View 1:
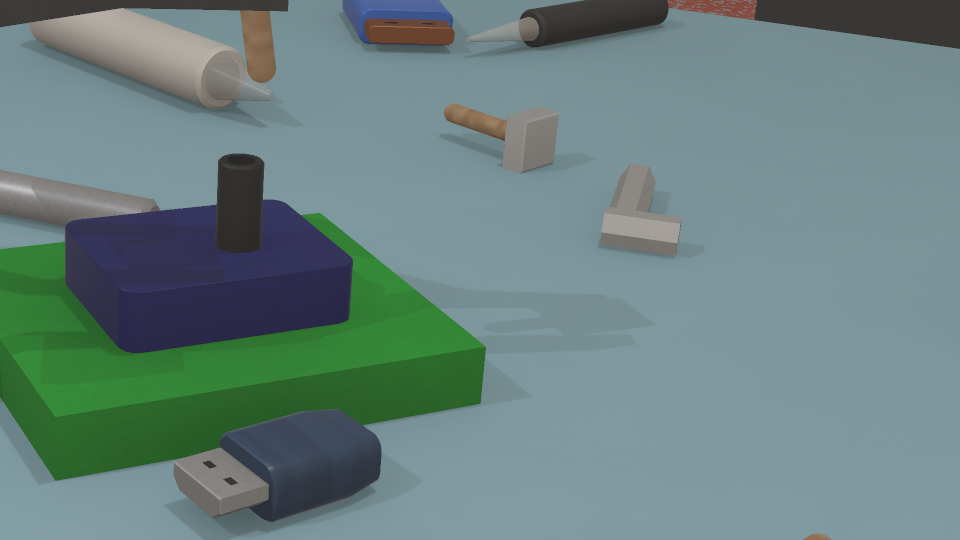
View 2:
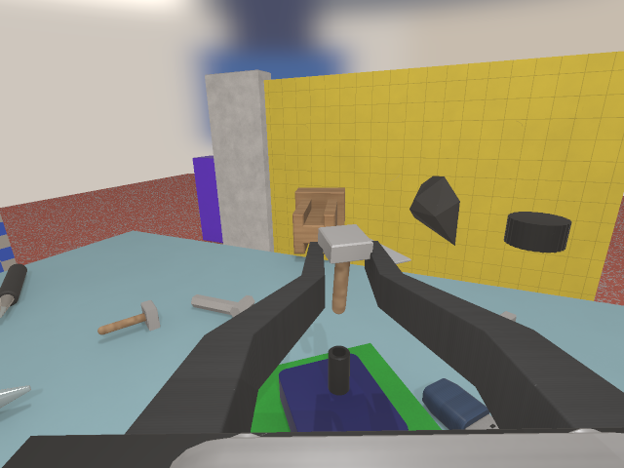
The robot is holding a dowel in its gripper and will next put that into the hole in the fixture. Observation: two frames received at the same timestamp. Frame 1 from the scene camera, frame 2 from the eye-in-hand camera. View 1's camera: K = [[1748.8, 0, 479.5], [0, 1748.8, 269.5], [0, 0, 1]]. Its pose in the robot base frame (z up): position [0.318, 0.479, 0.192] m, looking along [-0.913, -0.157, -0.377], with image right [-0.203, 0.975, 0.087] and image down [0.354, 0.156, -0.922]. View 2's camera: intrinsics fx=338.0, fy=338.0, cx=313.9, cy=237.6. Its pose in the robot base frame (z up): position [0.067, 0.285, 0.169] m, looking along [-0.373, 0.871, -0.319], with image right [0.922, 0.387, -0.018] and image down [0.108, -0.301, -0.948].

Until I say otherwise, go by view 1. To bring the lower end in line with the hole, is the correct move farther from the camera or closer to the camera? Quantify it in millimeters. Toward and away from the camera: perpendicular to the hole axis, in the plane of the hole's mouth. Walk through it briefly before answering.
View 1: lower end at x=262, y=81, hole at x=241, y=160
View 2: lower end at x=338, y=312, hole at x=339, y=351
Let g be the gap along the axis, d the offset away from view 1's camera, and s the offset to the right in view 1
s ≈ 3.3 mm
In view 1 it looks 14.0 mm out along the axis: 0.94 g + 0.33 d = 14.0
In view 2 it looks -0.4 mm across the axis (right is positive): -1.0 d + 0.01 s = -0.4
Solving: g = 14.7 mm, d = 0.4 mm
So: closer, 0.4 mm

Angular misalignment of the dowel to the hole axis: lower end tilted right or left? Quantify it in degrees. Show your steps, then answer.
Lower end at x=262, y=81
10 mm back along its center line: x=256, y=27
If it were straight, that would be at x=265, y=26
The difference has a component of 8.3 px left
At about 5.79 px/mm, that's 8.3 / 5.79 = 1.4 mm
Its tail end leans asin(1.4 / 10) = 8° that way, so its lower end points right
So: right, 8°

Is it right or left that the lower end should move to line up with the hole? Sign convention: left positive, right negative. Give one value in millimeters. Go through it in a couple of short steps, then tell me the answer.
Lower end at x=262, y=81, hole at x=241, y=160
Gap along the axis ≈ 14.7 mm
Pushed straight in, it lands at x=259, y=160
Its miss has a component of 18.3 px right
Scale that way ≈ 5.62 px/mm
Offset = 18.3 / 5.62 = 3.3 mm
So: +3.3
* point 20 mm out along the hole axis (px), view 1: x=245, y=52
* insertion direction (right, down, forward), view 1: [-0.09, 0.92, 0.38]
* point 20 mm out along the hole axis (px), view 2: x=339, y=304
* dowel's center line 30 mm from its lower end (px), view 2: x=344, y=239
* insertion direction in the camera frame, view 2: [0.02, 0.95, 0.32]
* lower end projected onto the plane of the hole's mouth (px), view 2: x=338, y=346

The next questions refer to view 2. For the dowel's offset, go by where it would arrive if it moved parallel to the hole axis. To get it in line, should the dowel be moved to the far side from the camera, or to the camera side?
To the camera side, 3.3 mm.

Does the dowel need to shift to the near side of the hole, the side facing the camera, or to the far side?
near
